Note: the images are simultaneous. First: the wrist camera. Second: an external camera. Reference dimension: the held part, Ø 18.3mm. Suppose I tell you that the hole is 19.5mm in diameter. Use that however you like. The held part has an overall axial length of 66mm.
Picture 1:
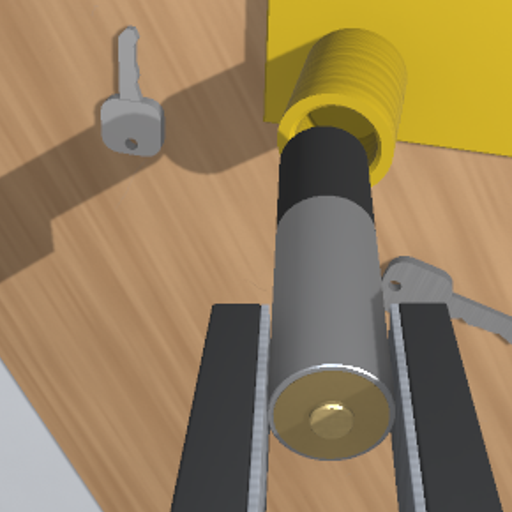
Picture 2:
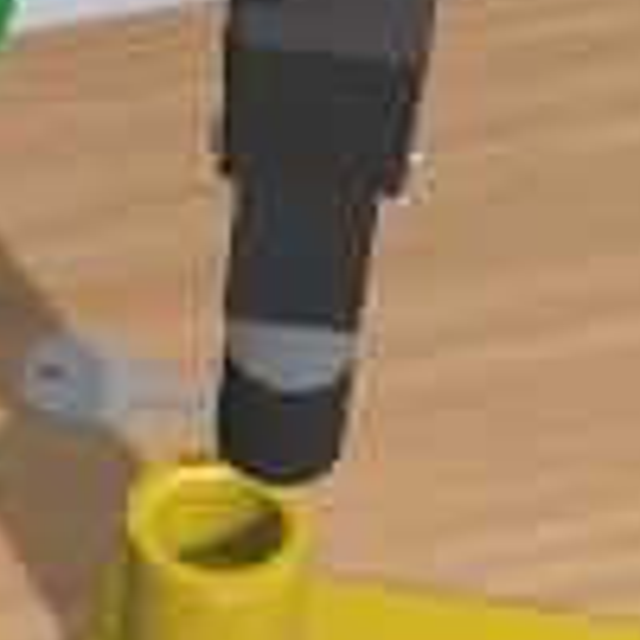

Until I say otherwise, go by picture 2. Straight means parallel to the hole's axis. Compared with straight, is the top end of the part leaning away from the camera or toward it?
Toward

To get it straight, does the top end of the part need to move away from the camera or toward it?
Away

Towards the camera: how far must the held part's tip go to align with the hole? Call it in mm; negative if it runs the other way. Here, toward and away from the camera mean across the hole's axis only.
-0.7

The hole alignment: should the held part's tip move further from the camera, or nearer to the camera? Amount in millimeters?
0.7 mm further
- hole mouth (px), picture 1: (334, 145)
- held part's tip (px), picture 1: (323, 163)
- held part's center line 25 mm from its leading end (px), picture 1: (326, 238)
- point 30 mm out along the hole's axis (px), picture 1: (311, 226)
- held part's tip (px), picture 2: (278, 436)
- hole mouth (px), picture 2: (218, 517)
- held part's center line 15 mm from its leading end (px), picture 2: (286, 376)
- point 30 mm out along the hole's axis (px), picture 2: (230, 371)
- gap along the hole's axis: 18.8 mm
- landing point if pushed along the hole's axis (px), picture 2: (270, 526)
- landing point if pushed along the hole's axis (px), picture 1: (337, 116)

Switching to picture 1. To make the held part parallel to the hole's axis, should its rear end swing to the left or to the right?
left

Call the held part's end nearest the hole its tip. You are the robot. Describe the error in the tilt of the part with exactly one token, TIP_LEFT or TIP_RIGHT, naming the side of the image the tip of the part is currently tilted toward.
TIP_LEFT
